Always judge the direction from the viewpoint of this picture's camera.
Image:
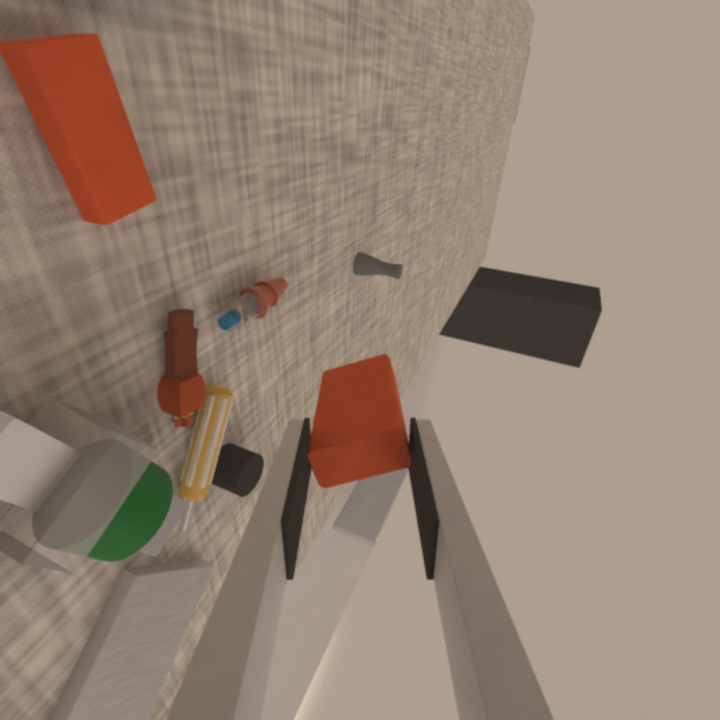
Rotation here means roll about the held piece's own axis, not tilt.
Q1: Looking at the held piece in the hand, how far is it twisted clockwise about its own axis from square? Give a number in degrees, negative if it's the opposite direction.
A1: -17.0
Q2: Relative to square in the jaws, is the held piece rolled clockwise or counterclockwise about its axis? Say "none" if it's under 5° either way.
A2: counterclockwise
